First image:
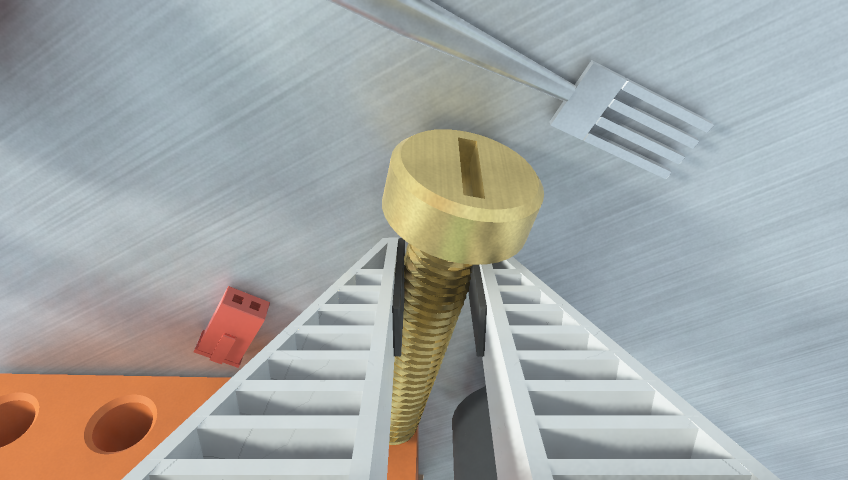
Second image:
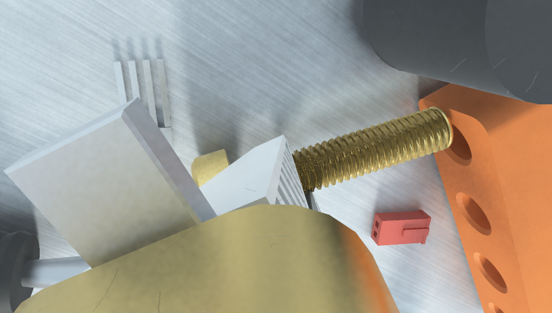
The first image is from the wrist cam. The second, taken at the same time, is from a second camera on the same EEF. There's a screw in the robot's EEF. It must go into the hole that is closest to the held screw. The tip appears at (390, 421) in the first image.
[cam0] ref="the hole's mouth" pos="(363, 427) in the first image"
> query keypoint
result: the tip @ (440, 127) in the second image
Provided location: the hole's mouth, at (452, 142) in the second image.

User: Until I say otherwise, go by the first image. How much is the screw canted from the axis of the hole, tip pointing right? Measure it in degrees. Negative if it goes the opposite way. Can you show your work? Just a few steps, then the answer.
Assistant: Tip at (390, 421)
50 mm back along its center line: (419, 327)
If it were straight, that would be at (384, 325)
The difference has a component of 34.8 px right
At about 3.33 px/mm, that's 34.8 / 3.33 = 10.5 mm
Its rear end leans asin(10.5 / 50) = 12° that way, so its tip points left
Final answer: -12
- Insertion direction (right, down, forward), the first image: [0.00, 0.77, 0.63]
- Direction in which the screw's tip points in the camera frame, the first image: [-0.21, 0.76, 0.61]
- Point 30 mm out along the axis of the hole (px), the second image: (394, 174)
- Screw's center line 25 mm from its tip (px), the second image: (388, 143)
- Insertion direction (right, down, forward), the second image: [0.88, -0.48, 0.02]
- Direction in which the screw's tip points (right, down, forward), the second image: [0.95, -0.30, 0.10]
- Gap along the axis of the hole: 3.1 mm
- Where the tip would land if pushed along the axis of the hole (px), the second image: (446, 123)
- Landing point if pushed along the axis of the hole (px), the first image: (390, 426)
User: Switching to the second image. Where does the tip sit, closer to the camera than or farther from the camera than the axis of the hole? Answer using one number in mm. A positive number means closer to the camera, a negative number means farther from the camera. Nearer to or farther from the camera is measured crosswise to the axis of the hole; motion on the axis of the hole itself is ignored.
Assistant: 5.0
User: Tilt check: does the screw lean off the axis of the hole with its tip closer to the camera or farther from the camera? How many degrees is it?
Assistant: 6 degrees farther
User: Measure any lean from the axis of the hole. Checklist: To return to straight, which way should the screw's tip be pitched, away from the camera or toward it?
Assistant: The tip should be pitched 6° toward the camera.
